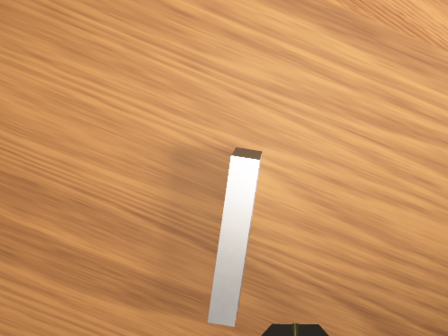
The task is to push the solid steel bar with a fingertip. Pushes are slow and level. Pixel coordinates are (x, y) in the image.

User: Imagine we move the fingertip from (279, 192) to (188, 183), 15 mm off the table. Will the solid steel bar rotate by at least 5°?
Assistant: Yes.

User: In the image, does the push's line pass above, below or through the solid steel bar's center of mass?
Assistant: Above it

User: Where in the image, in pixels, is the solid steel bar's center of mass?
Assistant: (235, 235)

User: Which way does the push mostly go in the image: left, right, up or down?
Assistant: left
